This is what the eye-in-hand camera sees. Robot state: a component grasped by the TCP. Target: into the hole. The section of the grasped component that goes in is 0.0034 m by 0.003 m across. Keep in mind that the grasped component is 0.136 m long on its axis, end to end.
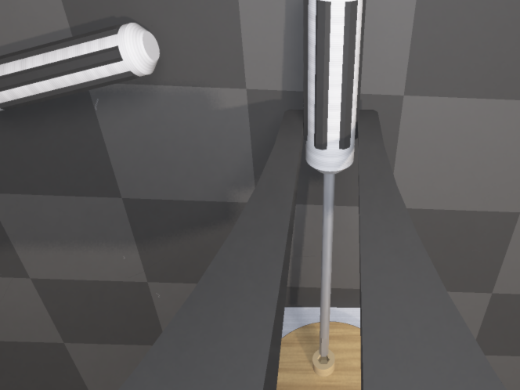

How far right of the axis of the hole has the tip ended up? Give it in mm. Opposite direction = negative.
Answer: 0.1
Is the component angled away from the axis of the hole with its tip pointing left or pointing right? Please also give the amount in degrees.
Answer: 3 deg left
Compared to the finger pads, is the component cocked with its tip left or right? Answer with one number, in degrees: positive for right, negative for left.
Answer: -2
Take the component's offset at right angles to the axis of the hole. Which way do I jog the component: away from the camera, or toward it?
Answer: toward
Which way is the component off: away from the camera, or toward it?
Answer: away
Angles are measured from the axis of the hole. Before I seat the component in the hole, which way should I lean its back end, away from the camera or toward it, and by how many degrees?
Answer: Toward the camera, by 8 degrees.
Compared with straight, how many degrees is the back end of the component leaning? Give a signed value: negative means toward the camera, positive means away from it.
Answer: +8°
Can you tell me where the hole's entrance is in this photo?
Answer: (323, 358)
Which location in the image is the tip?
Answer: (323, 353)
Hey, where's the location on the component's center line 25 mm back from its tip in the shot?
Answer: (325, 305)
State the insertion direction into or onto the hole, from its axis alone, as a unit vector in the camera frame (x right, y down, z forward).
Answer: [0.00, 0.80, 0.61]
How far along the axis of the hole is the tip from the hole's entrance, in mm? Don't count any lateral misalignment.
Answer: 1.5 mm
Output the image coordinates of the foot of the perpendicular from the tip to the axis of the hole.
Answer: (323, 356)
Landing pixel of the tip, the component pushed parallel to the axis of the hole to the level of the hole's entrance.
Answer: (323, 355)
